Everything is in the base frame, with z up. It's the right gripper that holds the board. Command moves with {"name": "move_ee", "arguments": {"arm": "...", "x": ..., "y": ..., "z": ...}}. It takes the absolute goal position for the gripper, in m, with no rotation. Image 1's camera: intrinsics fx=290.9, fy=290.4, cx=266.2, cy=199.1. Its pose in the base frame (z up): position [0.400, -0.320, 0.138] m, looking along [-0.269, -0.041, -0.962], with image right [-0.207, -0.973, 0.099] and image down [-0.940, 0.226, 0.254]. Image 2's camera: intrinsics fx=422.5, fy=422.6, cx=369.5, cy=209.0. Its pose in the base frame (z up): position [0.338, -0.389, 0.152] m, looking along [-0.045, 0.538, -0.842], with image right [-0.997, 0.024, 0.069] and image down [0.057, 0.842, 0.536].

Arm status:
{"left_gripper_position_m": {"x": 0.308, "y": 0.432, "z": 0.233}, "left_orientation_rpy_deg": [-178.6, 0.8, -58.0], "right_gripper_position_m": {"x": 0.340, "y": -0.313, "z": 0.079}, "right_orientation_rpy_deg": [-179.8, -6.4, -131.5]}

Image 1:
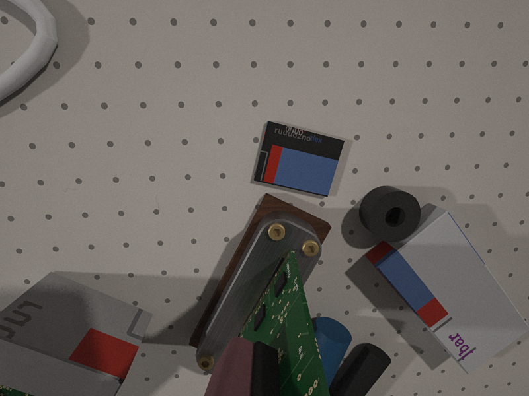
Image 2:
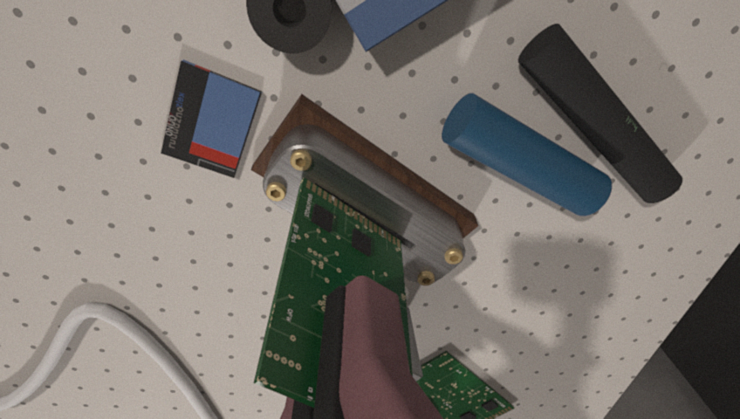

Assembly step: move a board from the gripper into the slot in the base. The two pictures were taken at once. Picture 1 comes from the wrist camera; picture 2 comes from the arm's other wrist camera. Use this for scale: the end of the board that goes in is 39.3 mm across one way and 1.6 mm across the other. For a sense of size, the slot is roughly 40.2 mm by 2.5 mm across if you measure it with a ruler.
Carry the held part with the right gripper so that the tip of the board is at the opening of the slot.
{"name": "move_ee", "arguments": {"arm": "right", "x": 0.336, "y": -0.310, "z": 0.079}}
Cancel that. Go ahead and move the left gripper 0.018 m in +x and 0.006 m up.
{"name": "move_ee", "arguments": {"arm": "left", "x": 0.326, "y": 0.432, "z": 0.239}}
